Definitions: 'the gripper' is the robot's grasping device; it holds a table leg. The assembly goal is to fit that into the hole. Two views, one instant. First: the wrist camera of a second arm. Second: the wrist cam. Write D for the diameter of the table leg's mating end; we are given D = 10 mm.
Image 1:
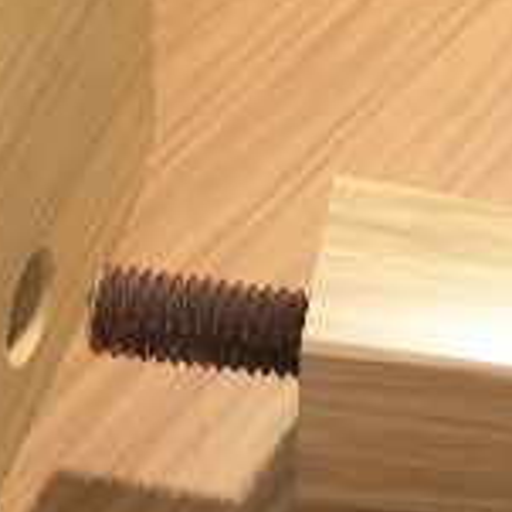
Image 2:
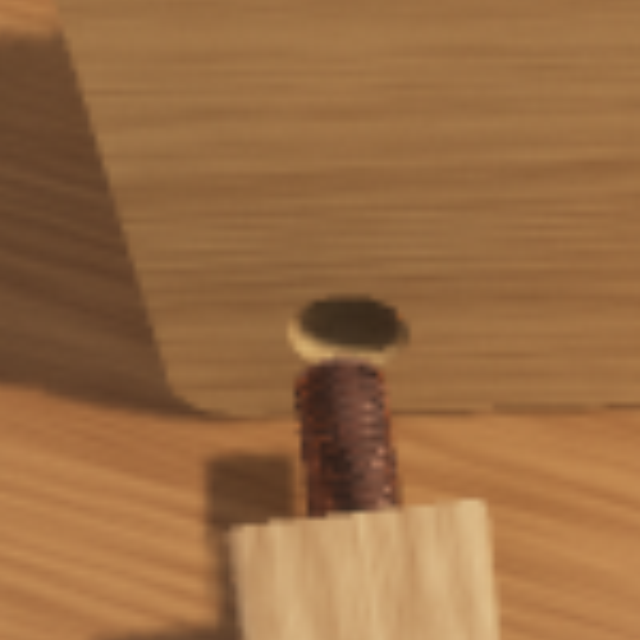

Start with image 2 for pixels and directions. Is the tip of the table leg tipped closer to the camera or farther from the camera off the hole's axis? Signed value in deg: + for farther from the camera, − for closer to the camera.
2
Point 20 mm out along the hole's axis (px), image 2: [350, 496]
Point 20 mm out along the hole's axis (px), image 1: [208, 346]

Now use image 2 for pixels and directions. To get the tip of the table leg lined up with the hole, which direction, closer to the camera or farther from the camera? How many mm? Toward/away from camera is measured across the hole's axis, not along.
Farther, 3.1 mm

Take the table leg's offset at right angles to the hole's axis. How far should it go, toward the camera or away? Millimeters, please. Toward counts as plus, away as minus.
-3.1 mm

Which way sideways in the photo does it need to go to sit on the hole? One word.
right

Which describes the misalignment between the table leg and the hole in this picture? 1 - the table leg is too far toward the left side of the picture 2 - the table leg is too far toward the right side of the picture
1
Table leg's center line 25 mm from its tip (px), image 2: [365, 591]
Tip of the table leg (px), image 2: [339, 381]
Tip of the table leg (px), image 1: [97, 308]

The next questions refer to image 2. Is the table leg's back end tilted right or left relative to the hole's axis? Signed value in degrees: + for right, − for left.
6

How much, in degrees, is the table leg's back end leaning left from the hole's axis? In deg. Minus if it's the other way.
-6
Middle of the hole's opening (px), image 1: [31, 305]
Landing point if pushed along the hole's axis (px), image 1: [26, 291]
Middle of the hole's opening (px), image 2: [349, 334]
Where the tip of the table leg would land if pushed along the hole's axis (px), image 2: [338, 316]
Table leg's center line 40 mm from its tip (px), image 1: [476, 358]
